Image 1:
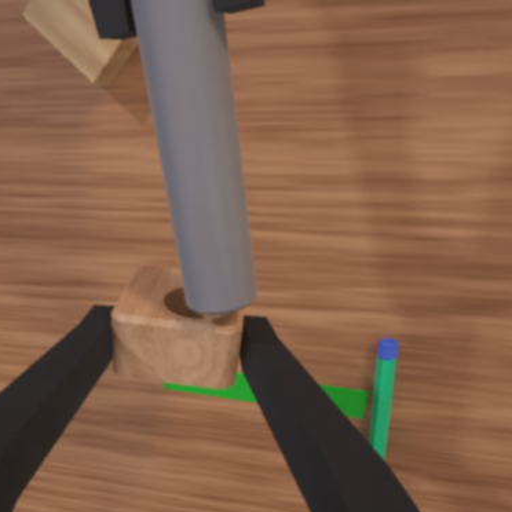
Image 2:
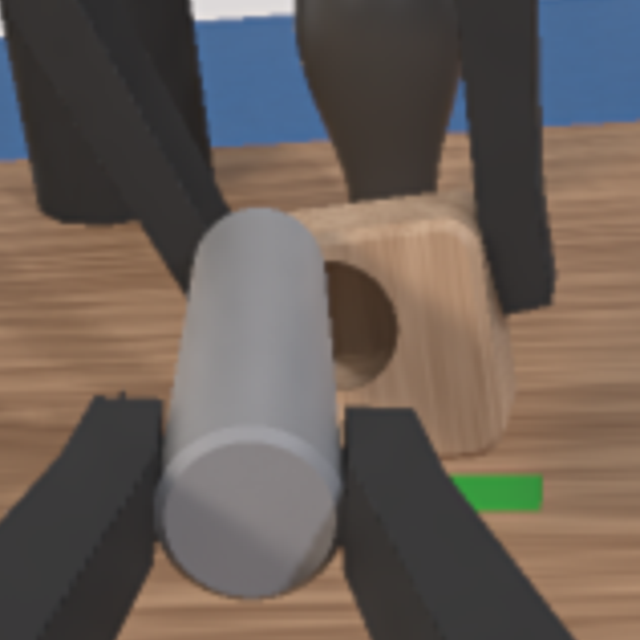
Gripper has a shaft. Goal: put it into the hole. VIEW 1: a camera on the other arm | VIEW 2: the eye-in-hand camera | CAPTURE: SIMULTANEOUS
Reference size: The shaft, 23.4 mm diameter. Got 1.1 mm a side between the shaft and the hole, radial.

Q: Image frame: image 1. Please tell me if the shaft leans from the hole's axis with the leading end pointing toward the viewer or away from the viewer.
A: Toward

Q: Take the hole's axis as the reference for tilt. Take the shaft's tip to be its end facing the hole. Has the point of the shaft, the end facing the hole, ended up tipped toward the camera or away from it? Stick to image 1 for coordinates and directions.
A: Toward the camera

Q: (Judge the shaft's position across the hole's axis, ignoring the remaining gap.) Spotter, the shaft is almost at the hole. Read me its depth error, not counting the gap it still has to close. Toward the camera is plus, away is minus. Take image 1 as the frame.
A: +15 mm

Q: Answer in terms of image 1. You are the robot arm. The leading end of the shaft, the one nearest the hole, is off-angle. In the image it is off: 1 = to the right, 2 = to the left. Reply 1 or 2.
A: 1

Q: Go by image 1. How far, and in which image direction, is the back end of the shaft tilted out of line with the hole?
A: 13.2° to the left
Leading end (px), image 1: (222, 301)
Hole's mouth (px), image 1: (198, 301)
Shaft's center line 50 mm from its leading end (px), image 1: (198, 142)
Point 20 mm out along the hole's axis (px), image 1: (202, 250)
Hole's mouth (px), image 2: (330, 327)
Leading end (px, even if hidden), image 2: (259, 270)
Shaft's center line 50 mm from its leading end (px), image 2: (255, 370)
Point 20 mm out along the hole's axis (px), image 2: (306, 362)
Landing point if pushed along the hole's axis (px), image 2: (271, 257)
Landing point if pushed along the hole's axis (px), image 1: (219, 324)
